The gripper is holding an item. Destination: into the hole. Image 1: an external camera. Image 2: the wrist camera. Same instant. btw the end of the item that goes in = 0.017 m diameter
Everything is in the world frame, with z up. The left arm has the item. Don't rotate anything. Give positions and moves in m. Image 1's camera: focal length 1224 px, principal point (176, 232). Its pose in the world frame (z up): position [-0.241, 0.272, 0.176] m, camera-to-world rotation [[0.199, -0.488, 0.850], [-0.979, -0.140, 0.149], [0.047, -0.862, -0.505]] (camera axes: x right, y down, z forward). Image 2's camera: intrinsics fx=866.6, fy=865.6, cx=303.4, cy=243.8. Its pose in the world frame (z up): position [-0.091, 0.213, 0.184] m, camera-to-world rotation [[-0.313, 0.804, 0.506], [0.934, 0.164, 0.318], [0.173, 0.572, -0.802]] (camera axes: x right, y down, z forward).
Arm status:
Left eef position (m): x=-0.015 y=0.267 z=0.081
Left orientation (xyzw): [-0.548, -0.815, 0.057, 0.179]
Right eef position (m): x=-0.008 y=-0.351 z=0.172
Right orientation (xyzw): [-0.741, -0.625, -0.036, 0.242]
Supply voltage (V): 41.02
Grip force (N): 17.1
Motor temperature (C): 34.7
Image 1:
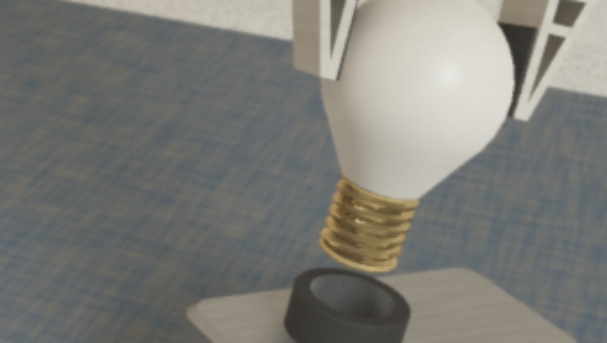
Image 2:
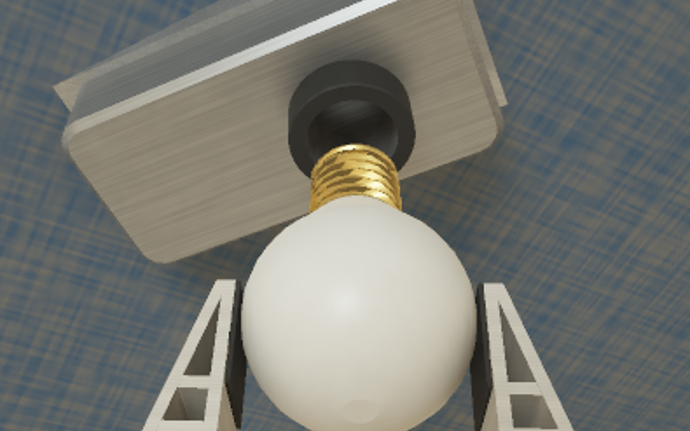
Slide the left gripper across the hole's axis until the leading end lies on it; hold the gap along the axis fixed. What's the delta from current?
x=-0.003 y=-0.001 z=0.000
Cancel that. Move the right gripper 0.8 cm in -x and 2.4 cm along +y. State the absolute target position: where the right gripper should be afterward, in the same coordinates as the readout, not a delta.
x=-0.016 y=-0.327 z=0.172
